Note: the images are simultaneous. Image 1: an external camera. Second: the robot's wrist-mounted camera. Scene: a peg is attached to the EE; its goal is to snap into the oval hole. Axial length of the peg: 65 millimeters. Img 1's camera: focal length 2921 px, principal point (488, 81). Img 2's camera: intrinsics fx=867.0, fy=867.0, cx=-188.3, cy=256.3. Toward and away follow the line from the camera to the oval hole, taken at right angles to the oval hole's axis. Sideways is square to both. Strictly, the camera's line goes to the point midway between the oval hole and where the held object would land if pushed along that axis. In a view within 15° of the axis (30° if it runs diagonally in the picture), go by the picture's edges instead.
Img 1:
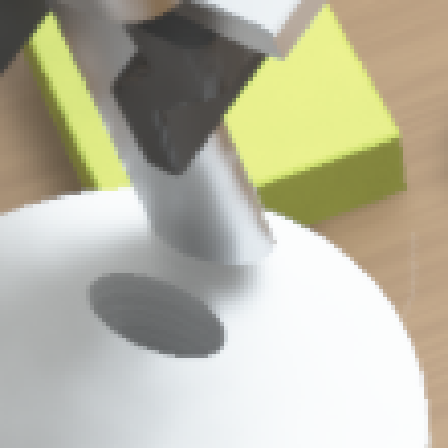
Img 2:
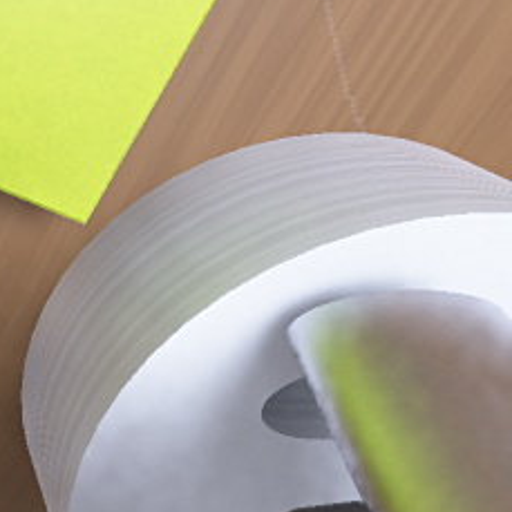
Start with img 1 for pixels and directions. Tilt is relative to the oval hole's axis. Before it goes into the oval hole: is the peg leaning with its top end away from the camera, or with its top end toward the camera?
away
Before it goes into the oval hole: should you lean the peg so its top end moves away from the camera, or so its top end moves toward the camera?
toward
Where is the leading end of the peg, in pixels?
(212, 230)
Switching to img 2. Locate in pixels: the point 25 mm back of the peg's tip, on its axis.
(497, 482)
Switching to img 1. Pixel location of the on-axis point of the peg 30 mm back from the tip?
(145, 80)
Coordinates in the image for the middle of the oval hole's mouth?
(156, 315)
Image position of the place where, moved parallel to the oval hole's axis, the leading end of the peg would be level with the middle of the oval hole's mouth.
(216, 255)
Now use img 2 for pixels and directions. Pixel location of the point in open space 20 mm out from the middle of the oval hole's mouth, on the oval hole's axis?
(459, 506)
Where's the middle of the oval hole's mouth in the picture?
(356, 400)
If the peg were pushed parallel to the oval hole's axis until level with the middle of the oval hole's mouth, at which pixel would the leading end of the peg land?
(368, 307)
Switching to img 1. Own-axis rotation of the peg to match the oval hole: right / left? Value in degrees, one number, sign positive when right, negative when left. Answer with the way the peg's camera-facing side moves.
0
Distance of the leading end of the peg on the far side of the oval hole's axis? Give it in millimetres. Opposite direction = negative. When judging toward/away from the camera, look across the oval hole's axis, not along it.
9
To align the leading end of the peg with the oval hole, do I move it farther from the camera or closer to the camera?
Closer
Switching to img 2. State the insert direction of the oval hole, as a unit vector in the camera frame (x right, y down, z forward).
[0.04, -0.40, 0.92]
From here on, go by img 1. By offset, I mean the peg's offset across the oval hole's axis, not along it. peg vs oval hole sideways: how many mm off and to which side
10 mm, right
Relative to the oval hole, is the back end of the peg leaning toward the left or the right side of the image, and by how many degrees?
Toward the left side, 10 degrees
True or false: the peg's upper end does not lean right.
true
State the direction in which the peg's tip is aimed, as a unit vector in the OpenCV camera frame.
[0.23, 0.70, 0.67]
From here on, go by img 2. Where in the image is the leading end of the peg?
(394, 329)
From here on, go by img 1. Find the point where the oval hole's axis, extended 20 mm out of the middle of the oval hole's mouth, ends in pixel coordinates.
(136, 222)
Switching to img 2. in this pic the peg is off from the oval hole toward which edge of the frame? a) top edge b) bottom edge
a
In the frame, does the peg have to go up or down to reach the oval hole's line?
It has to go down in the frame.
